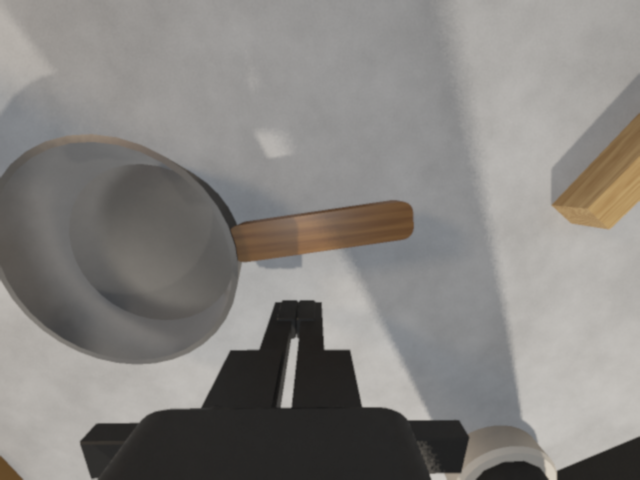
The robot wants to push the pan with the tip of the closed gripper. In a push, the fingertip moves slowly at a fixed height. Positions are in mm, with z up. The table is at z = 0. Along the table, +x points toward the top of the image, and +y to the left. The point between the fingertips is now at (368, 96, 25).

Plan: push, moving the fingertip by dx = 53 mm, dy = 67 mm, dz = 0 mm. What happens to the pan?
It slides, and turns counterclockwise by about 25° (seen from above).
